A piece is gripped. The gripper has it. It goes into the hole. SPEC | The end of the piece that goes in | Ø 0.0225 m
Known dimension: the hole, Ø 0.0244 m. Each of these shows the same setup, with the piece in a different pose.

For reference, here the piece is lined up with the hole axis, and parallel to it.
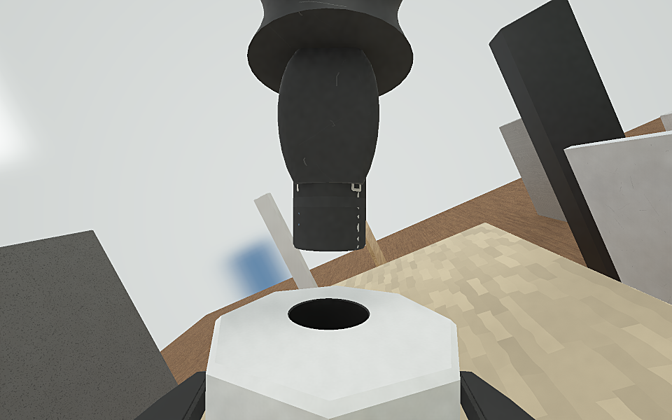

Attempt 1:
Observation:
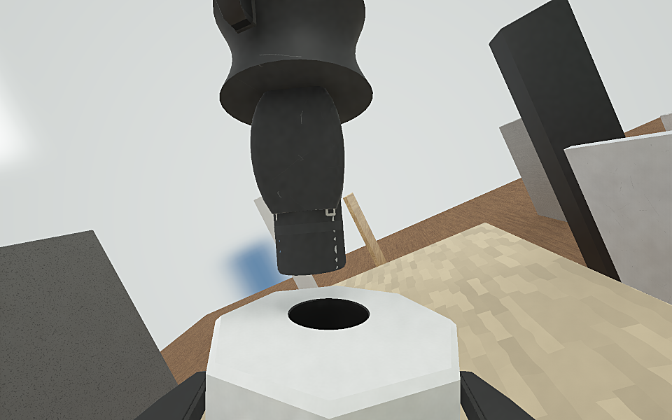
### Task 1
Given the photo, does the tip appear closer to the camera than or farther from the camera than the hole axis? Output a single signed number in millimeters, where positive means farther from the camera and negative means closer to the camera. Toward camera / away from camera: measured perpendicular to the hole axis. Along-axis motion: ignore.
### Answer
+5.2
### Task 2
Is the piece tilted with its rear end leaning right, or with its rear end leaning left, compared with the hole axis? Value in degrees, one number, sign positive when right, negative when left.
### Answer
-5.2
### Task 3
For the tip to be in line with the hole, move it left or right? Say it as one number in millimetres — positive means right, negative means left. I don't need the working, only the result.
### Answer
+5.3
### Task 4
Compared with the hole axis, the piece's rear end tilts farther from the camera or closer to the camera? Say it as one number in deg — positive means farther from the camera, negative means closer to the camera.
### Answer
+1.9

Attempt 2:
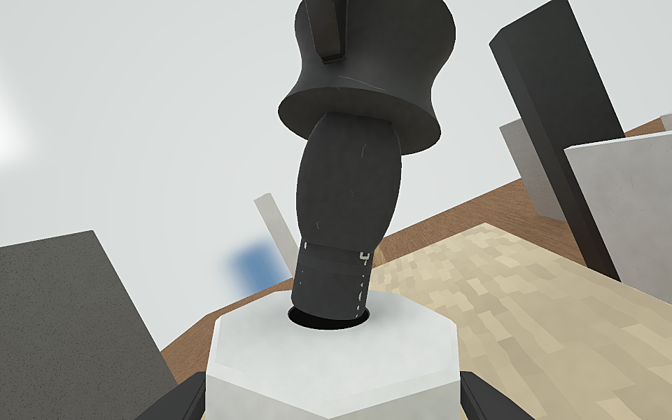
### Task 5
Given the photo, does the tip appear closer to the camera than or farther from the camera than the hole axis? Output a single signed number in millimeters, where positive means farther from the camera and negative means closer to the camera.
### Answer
-2.1
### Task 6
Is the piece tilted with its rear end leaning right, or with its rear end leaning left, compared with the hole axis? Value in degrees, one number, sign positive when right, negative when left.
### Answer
+9.4
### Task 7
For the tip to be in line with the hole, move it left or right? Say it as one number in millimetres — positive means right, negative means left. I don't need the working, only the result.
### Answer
+0.5
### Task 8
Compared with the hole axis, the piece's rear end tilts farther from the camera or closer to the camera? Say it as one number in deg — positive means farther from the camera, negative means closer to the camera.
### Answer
+2.7
